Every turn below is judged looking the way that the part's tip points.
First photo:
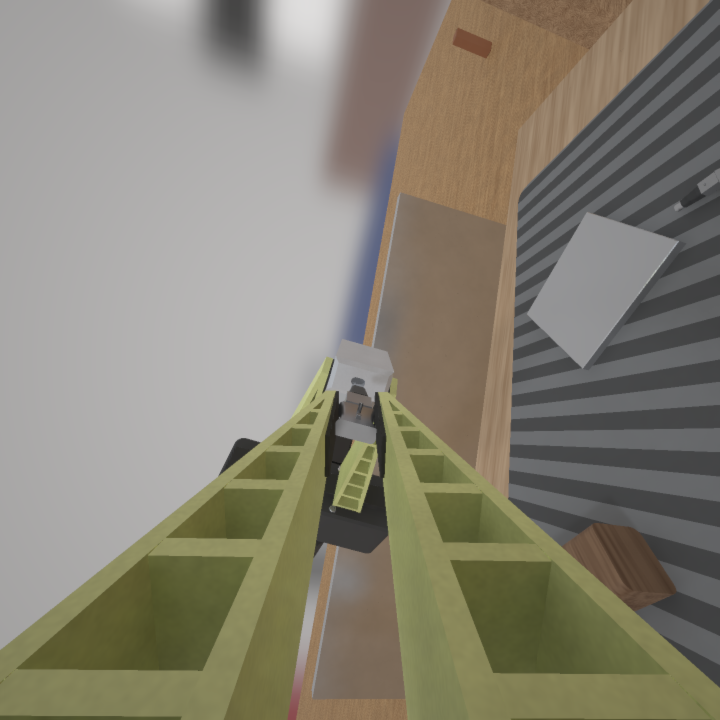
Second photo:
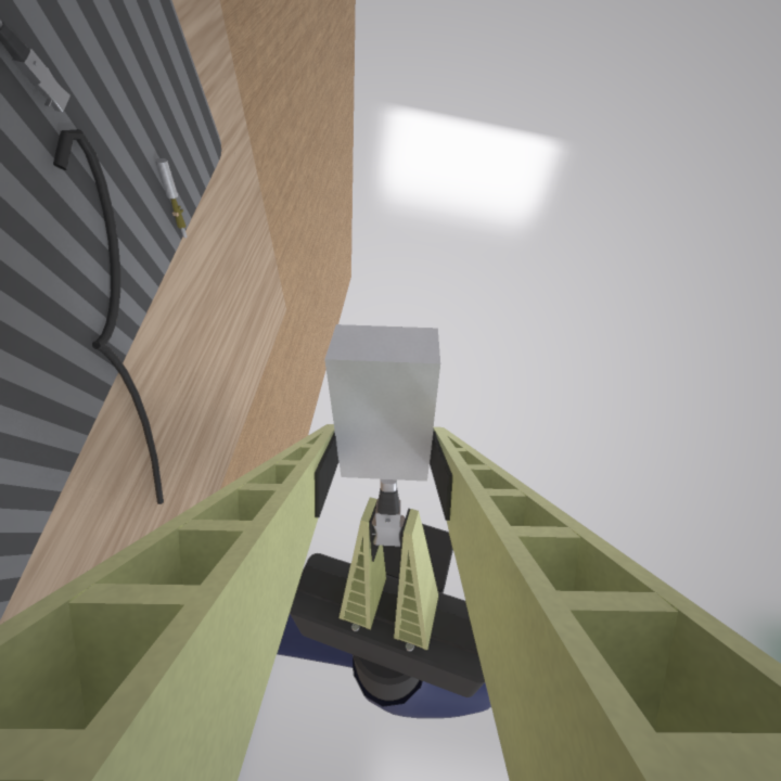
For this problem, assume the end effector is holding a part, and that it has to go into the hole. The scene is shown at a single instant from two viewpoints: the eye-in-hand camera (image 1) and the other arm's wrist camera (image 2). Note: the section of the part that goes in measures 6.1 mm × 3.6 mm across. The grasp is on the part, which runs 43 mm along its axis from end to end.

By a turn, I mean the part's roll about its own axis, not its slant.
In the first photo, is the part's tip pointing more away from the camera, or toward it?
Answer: away

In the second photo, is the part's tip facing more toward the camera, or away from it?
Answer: toward

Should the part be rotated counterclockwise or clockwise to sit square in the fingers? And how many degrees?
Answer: counterclockwise, 14 degrees
